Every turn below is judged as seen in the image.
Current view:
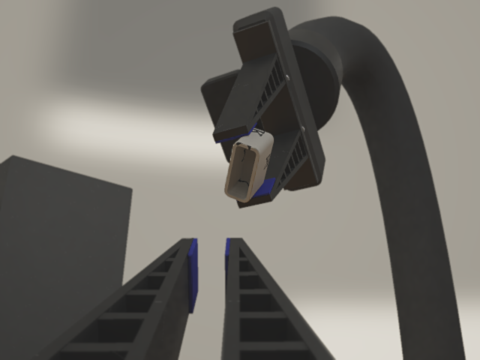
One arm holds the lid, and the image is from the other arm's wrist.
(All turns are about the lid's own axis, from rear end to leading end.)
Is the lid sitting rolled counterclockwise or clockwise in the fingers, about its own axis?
clockwise
